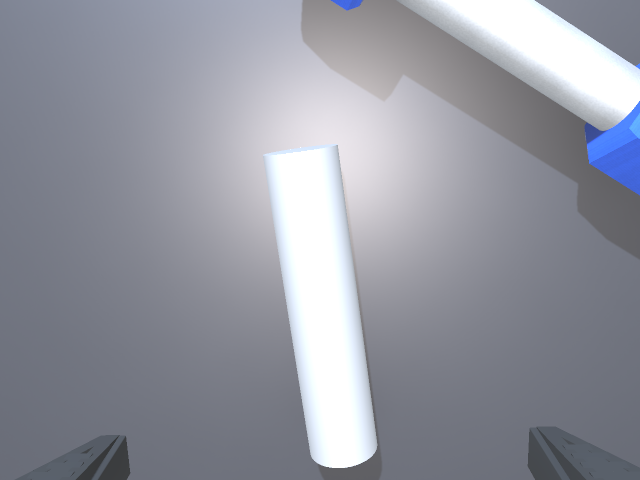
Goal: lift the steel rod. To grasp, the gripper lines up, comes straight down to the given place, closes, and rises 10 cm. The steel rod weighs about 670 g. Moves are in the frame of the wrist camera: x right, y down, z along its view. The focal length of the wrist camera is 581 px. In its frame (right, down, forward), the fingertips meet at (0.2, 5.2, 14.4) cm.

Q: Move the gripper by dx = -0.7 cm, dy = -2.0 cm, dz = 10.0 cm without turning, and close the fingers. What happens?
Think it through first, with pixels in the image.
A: Open fingertips: (189, 319) and (424, 313)
Their height above the table: 1.0 cm
Way in: clear.
The fingers overlap it by 1.9 cm from their tips.
Width at the pads: 2.9 cm
Once gripped, the pads press on it head-on.
Weight: about 670 g
Center of mass: (323, 307), 0.6 cm horizontally from the middle of where it's gripped
The pads can hold that.
Answer: It's held firmly, and lifts cleanly.
